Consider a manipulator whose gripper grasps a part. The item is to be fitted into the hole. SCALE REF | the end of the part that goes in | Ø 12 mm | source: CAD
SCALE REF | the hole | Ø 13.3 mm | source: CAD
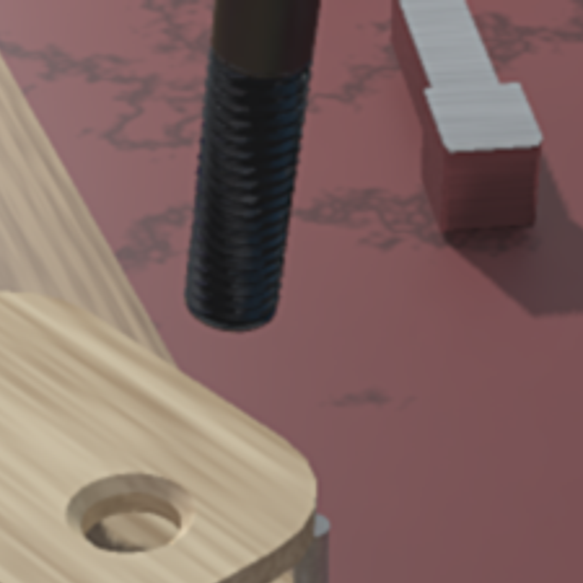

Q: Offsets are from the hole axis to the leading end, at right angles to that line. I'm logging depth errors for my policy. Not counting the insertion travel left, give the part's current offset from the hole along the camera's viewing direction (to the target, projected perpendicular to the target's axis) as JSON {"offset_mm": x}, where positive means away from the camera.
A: {"offset_mm": 3.2}
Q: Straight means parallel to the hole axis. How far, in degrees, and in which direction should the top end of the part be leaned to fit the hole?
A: 7° to the left
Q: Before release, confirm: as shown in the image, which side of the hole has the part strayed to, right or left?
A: Right
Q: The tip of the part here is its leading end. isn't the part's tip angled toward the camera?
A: no
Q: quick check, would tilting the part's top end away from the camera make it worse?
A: no
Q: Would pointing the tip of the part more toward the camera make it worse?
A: No
